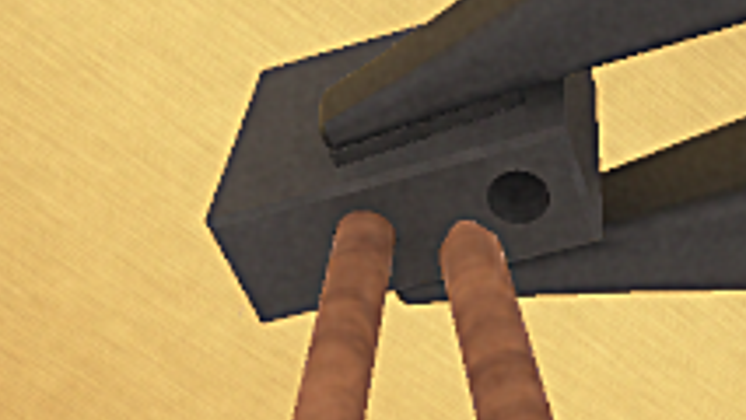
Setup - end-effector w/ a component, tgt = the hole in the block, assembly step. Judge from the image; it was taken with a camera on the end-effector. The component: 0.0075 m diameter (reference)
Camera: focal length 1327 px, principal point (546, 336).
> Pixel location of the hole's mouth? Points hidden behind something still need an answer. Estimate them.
(518, 197)
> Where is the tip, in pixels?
(465, 233)
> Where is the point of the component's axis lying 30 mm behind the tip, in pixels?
(507, 392)
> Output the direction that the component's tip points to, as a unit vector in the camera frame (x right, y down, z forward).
[-0.19, -0.60, 0.78]
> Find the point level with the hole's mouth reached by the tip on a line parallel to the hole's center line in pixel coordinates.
(468, 204)
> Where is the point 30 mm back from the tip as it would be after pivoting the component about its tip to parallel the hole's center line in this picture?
(449, 397)
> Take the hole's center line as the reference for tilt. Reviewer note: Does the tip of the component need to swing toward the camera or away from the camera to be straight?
The tip needs to swing 1.5° toward the camera.
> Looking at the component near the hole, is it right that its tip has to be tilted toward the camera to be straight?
Yes
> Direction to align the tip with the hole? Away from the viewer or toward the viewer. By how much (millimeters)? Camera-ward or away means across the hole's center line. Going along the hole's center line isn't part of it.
Toward, 2 mm
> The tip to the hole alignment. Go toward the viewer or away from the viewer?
Toward
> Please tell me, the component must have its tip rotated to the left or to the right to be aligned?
To the right.
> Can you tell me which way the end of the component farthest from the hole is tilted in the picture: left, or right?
Right
